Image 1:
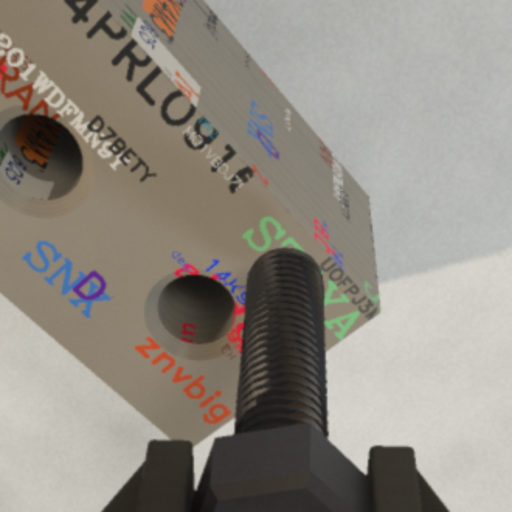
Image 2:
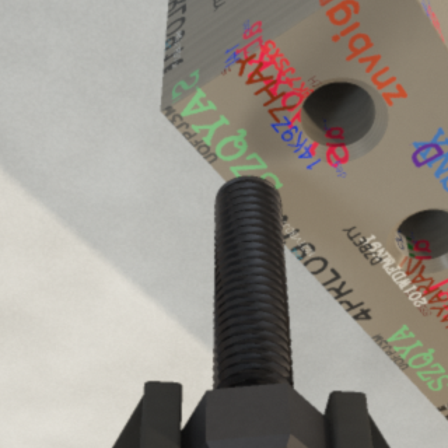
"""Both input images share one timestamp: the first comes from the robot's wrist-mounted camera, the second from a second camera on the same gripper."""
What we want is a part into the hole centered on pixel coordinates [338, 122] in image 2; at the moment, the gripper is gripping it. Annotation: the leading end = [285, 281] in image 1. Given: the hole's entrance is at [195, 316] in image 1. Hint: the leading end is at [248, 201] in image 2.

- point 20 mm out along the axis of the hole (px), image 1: [185, 384]
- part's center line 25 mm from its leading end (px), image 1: [282, 373]
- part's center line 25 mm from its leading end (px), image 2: [251, 302]
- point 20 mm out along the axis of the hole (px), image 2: [349, 195]
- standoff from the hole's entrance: 9 mm
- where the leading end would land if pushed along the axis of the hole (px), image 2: [247, 169]
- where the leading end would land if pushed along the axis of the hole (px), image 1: [286, 253]
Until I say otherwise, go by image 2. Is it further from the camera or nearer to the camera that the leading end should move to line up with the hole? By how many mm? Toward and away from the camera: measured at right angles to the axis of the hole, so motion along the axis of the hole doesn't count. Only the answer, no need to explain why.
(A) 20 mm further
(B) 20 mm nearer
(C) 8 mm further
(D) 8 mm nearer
D
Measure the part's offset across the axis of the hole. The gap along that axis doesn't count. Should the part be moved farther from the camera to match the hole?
No
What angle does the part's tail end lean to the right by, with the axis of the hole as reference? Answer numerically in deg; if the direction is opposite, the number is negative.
0
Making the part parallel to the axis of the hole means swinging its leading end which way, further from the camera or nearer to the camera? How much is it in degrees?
0 degrees
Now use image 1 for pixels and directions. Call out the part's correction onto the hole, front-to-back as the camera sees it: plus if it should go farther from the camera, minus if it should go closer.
+13 mm
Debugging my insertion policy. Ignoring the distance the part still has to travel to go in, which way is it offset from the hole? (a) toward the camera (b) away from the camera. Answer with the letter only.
a
